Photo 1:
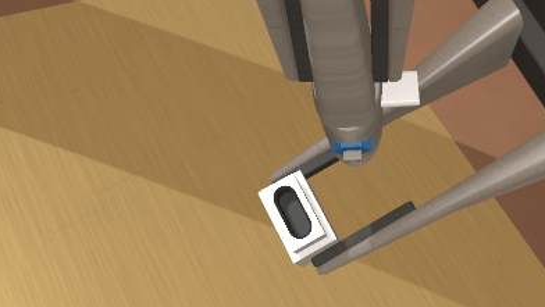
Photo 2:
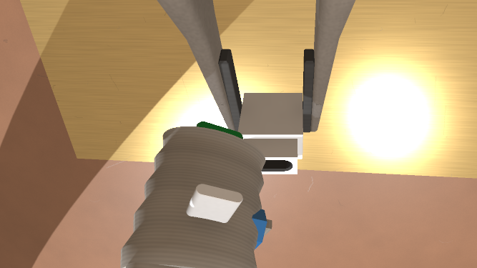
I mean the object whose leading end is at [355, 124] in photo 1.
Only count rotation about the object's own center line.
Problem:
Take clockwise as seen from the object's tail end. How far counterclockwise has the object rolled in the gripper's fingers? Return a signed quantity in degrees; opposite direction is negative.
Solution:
4

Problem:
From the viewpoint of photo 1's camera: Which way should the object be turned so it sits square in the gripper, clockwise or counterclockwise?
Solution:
Clockwise

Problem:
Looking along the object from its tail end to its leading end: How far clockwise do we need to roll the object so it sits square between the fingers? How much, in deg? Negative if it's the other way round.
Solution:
4

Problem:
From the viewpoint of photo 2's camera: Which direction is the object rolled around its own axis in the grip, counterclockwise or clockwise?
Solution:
Counterclockwise
